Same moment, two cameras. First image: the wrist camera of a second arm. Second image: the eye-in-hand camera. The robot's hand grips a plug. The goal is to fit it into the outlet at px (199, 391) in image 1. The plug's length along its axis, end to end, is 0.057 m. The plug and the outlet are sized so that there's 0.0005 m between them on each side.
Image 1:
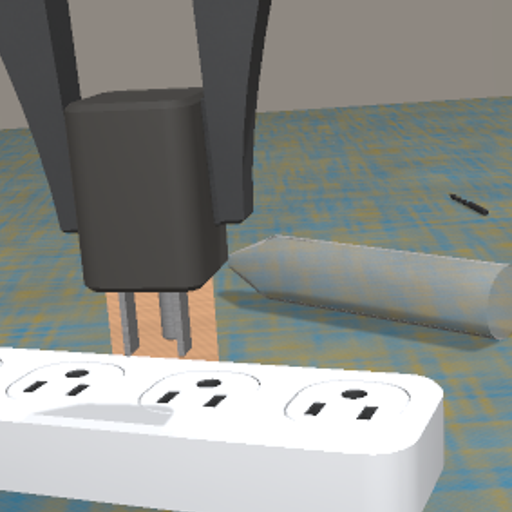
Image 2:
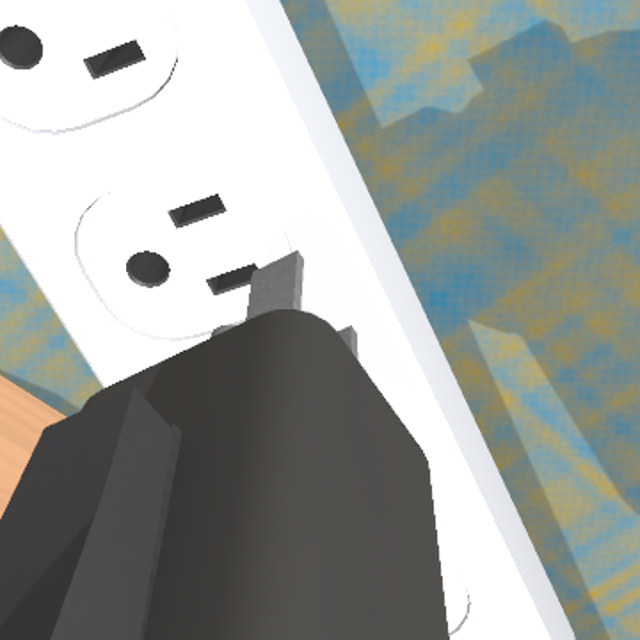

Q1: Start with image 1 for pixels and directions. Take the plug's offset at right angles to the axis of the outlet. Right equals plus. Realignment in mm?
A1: 7 mm
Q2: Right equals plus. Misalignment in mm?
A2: -7 mm
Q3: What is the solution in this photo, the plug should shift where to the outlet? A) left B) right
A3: B
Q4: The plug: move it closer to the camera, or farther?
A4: Farther
